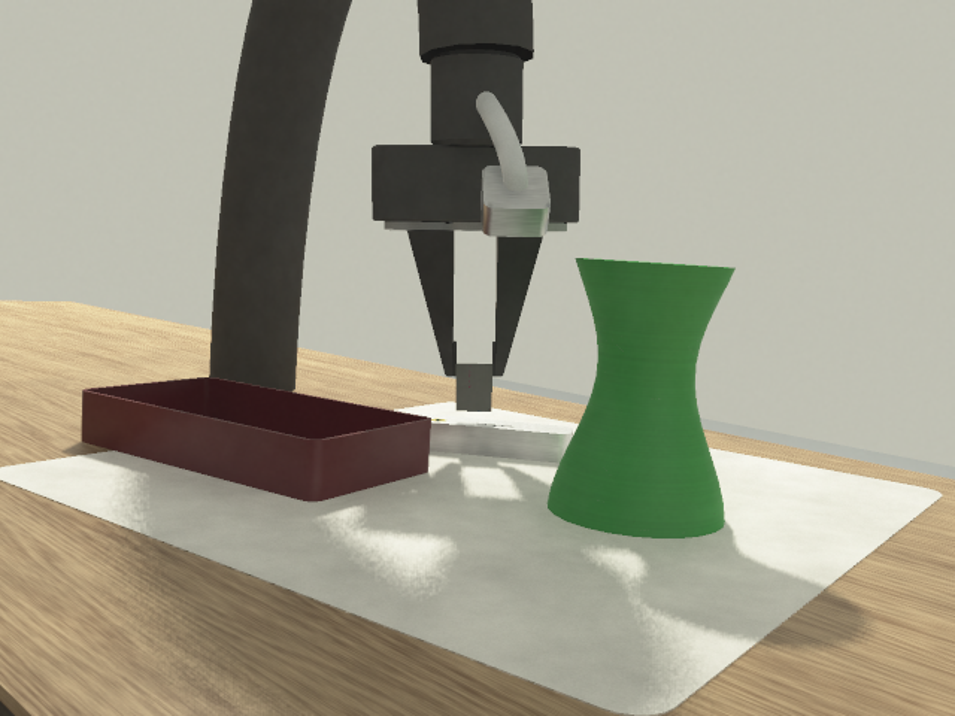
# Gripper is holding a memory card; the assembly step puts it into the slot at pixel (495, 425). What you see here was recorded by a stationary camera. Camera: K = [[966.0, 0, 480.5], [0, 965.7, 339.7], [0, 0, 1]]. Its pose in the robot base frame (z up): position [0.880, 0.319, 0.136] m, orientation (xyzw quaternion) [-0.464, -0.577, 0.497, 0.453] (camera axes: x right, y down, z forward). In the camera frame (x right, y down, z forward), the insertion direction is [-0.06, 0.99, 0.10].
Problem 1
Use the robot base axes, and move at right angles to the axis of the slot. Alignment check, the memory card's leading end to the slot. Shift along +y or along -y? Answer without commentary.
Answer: +y
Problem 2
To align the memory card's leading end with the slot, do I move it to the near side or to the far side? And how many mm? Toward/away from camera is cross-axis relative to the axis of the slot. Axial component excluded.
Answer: Can't tell exactly from this view: somewhere between 9.0 mm to the near side and 14.0 mm to the far side. A closer look or another angle would help.
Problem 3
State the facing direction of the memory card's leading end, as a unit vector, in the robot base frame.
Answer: [-0.02, 0.05, -1.00]
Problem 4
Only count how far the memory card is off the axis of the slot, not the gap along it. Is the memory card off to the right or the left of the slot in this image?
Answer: The left
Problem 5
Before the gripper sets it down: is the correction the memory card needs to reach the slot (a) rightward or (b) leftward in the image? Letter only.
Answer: a
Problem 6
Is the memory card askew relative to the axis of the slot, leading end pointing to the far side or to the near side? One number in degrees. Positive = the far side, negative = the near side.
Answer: 1
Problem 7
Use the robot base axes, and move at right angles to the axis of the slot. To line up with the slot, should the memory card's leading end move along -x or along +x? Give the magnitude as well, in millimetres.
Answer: Unclear from this view: probably between 5.0 mm -x and 14.0 mm +x. A closer look or another angle would help.
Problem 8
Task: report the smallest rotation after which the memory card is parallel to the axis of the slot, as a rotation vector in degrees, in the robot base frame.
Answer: [-3, -1, 0]
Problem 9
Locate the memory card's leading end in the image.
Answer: (473, 411)
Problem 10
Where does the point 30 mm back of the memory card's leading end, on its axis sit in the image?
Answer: (474, 366)
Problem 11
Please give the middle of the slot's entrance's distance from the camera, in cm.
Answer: 64.4 cm
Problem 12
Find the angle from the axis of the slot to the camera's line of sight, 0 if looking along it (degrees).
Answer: 80 deg
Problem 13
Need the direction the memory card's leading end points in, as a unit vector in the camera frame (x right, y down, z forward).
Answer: [-0.01, 0.99, 0.11]
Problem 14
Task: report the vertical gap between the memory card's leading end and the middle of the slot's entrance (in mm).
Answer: 7.7 mm
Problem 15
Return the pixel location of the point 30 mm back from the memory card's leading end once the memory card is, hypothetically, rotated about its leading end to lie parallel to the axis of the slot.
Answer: (476, 366)
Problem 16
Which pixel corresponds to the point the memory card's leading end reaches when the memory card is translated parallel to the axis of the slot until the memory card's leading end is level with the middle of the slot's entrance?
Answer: (473, 422)
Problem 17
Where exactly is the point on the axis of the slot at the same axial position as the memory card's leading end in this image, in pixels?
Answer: (496, 413)
